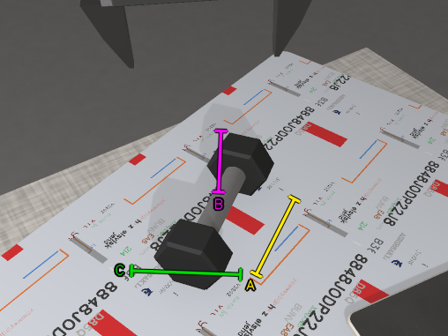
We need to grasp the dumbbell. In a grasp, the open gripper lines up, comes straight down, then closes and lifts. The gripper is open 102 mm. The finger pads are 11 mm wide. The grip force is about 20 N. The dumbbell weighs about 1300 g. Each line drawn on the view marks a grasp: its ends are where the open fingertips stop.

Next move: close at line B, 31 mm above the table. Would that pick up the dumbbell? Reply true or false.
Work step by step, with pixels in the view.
Open fingertips: [221, 130] and [218, 192]
Way in: a finger hits the dumbbell at [222, 185].
Answer: false
